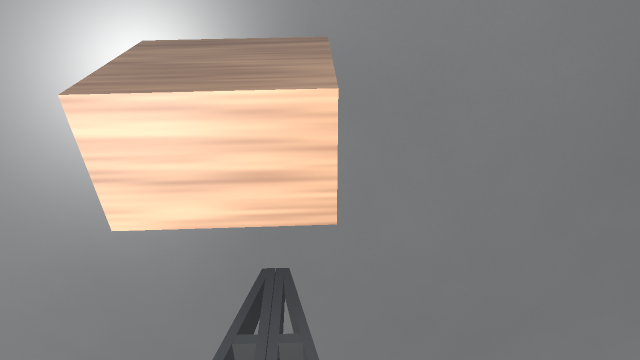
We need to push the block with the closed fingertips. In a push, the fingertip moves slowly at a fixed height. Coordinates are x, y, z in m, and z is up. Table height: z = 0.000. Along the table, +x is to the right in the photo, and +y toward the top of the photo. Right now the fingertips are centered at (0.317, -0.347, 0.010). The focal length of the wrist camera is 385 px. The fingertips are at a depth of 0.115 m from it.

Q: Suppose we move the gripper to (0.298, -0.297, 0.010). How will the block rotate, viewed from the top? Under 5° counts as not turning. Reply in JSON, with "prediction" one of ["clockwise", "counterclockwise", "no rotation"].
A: {"prediction": "clockwise"}

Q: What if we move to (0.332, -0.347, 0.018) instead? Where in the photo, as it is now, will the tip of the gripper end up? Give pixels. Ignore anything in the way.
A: (325, 297)

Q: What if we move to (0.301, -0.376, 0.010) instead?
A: (234, 338)

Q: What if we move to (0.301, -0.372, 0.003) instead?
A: (234, 315)
